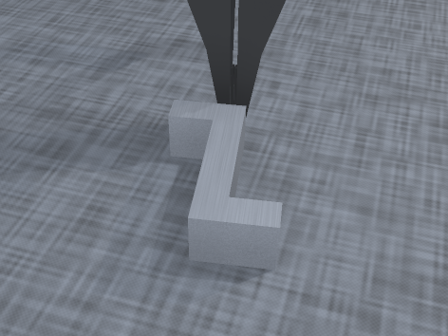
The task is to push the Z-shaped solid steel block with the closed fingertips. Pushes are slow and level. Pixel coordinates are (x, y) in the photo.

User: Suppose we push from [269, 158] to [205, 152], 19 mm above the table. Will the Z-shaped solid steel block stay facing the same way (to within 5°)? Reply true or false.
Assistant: false
